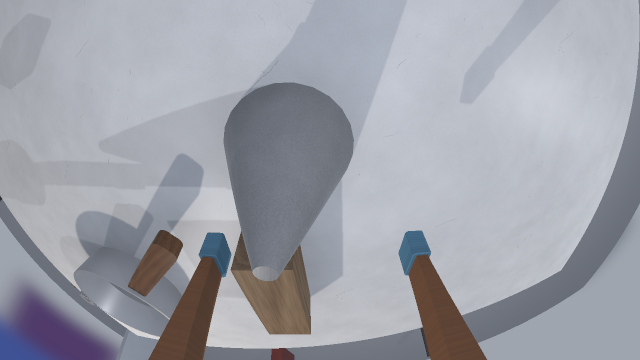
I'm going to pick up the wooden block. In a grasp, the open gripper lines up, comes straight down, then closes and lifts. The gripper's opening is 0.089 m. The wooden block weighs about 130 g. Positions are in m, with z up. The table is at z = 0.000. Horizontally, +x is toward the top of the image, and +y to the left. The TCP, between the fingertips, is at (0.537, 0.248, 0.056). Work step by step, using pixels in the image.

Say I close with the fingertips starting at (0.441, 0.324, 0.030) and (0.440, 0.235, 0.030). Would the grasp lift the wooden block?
Open fingertips: (230, 292) and (332, 295)
Their height above the table: 0.030 m
Way in: clear.
The fingers overlap it by 0.015 m from their tips.
Width at the pads: 0.042 m
Once gripped, the pads press on it about 5° from head-on.
Weight: about 130 g
Center of mass: (280, 287), 0.001 m horizontally from the middle of where it's gripped
The pads can hold that.
Answer: Yes
